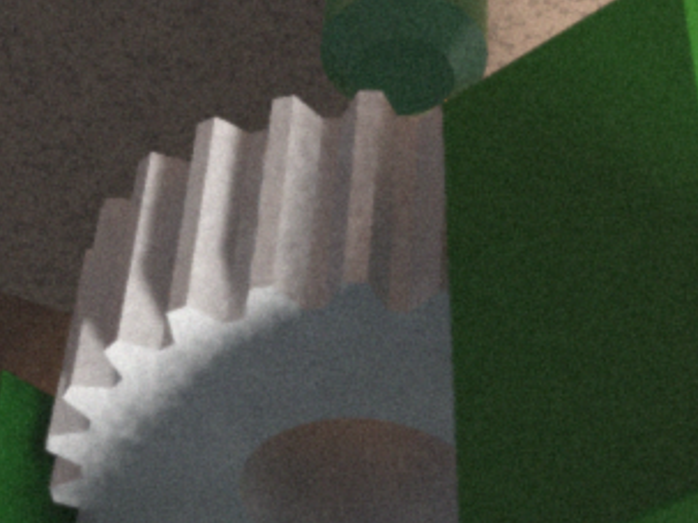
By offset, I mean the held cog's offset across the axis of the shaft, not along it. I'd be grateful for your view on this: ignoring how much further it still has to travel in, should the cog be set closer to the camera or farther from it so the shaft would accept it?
closer
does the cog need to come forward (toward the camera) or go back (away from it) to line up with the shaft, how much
forward, 1 mm
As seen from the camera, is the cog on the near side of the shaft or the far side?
far
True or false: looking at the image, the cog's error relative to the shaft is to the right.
False
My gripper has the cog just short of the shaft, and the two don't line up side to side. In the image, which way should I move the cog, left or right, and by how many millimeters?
Right, 1 mm
